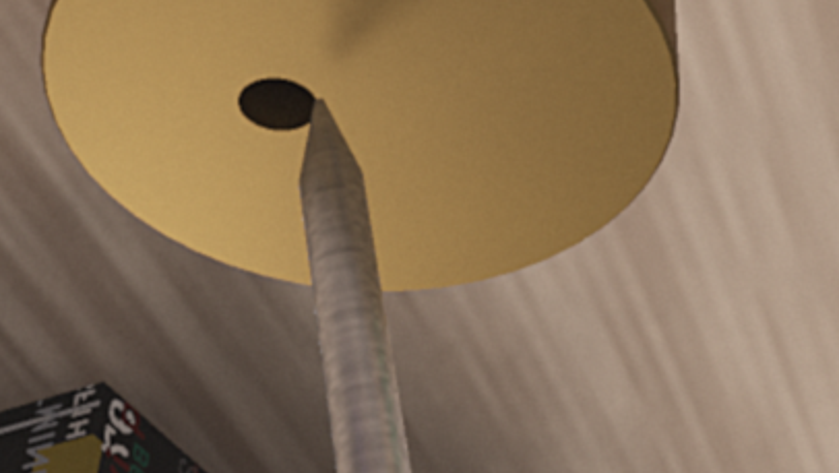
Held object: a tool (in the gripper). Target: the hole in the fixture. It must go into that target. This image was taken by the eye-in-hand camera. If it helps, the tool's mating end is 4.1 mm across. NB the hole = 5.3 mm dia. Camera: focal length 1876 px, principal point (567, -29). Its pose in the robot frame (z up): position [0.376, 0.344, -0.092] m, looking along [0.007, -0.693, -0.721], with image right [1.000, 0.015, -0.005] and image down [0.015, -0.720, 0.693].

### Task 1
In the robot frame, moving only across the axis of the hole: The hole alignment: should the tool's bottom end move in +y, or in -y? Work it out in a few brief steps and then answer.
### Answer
Move right ≈ -2.6 mm, along [0.98, -0.18, 0.00]
Move away from the camera ≈ 2.7 mm, along [-0.18, -0.98, 0.00]
y: -2.6 × -0.18 + 2.7 × -0.98 = -2.2 mm
So: -y

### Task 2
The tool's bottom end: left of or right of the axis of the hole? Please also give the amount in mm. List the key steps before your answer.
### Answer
Tip at (319, 100), hole at (278, 104)
Gap along the axis ≈ 1.6 mm
Pushed straight in, it lands at (321, 82)
Its miss has a component of 40.1 px right
Scale that way ≈ 15.36 px/mm
Offset = 40.1 / 15.36 = 2.6 mm
So: 2.6 mm right

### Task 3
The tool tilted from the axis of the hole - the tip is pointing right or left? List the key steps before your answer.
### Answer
Tip at (319, 100)
20 mm back along its center line: (359, 377)
If it were straight, that would be at (284, 361)
The difference has a component of 78.1 px right
At about 17.46 px/mm, that's 78.1 / 17.46 = 4.5 mm
Its back end leans asin(4.5 / 20) = 13° that way, so its tip points left
So: Left

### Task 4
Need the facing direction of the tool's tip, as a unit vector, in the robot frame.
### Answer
[-0.21, 0.12, -0.97]

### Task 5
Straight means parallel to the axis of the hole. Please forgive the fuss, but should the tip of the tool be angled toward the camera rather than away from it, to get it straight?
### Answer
No

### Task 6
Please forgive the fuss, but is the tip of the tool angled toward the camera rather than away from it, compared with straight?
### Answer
Yes

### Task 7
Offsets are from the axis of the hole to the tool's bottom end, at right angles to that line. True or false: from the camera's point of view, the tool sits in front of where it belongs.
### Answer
True

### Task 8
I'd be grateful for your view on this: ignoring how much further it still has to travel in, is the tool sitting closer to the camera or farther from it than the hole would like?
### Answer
closer

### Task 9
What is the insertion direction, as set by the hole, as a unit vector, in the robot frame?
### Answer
[0.00, 0.00, -1.00]
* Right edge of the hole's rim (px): (318, 110)
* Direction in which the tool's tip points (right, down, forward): [-0.20, -0.76, 0.62]
